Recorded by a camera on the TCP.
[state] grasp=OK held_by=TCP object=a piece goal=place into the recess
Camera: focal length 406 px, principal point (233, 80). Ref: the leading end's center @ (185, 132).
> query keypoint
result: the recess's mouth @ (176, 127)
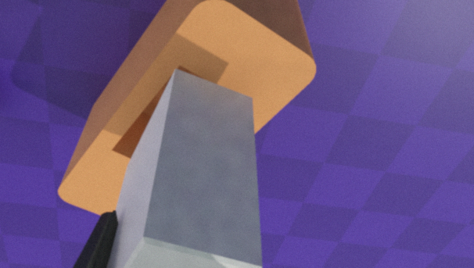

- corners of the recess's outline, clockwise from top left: (179, 65), (247, 103), (173, 177), (111, 150)
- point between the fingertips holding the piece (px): (175, 219)
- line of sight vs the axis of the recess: 44.6°
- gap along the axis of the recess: 0.0113 m
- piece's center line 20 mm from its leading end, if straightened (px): (179, 177)
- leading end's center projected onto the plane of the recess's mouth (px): (188, 111)

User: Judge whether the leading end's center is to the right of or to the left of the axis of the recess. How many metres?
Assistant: 0.0037 m right

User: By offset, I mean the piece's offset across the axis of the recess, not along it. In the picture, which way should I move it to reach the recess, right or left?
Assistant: left

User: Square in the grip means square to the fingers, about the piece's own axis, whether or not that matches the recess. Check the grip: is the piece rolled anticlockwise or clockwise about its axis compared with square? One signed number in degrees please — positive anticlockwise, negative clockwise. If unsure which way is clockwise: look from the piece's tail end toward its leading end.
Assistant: -26.0

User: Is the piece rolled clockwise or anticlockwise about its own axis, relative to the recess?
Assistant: anticlockwise

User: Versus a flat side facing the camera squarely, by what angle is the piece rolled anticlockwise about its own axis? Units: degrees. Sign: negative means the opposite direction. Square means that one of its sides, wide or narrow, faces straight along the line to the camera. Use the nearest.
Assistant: -16.7

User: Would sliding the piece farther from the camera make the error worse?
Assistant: No

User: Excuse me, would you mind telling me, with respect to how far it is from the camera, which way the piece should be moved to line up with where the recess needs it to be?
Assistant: Farther from the camera
